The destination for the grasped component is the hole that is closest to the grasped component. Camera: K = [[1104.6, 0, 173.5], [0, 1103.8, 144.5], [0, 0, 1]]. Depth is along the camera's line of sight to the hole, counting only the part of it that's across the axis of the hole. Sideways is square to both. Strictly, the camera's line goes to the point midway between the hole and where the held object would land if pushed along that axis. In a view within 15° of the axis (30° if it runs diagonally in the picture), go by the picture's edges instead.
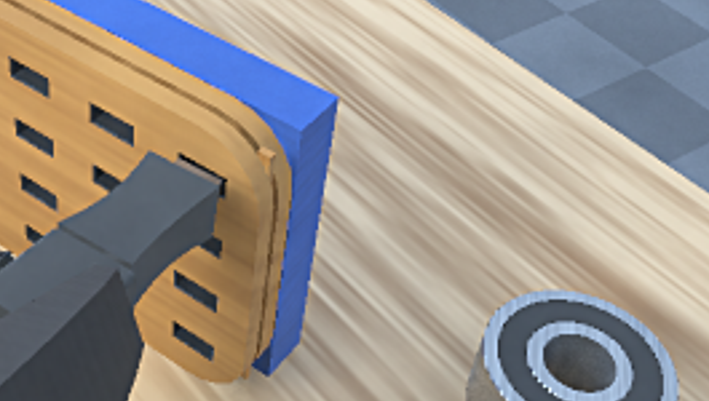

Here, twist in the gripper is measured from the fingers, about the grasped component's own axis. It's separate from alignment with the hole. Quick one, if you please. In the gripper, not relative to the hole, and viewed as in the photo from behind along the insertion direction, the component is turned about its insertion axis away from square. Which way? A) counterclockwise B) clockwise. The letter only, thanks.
B
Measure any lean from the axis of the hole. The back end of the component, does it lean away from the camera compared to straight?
No
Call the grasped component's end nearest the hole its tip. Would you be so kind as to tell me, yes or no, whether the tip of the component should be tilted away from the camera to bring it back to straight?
No
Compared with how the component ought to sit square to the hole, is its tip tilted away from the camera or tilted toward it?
Away from the camera
